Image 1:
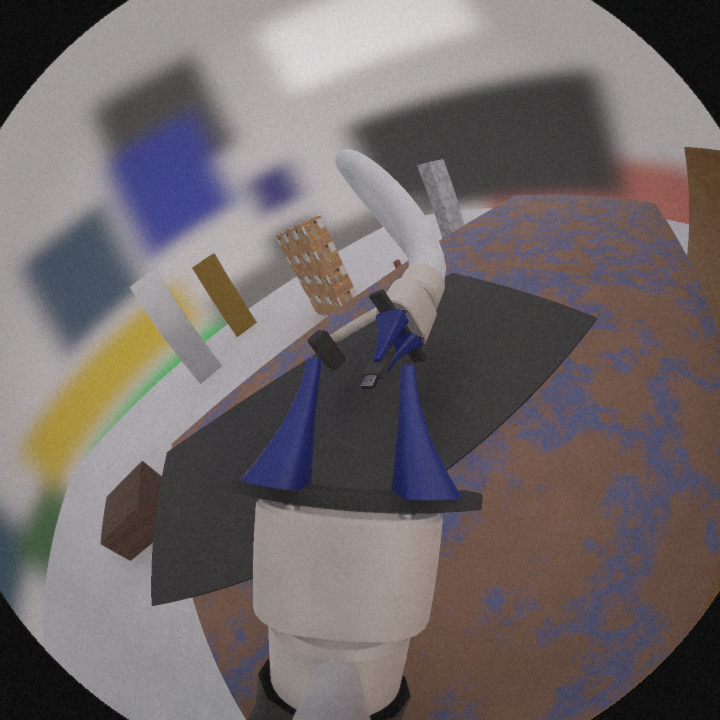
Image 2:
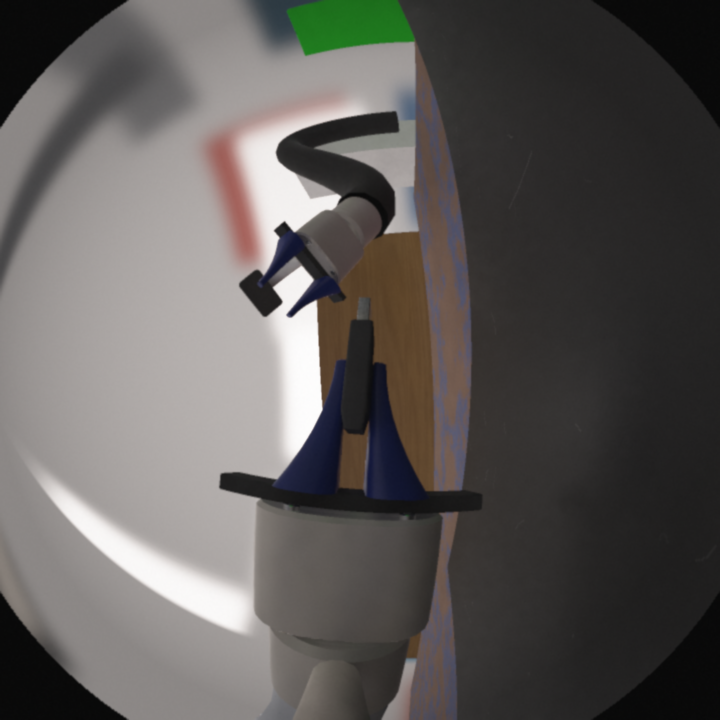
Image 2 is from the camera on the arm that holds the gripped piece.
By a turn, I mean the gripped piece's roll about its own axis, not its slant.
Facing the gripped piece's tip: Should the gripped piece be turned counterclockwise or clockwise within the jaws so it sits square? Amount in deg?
6° counterclockwise
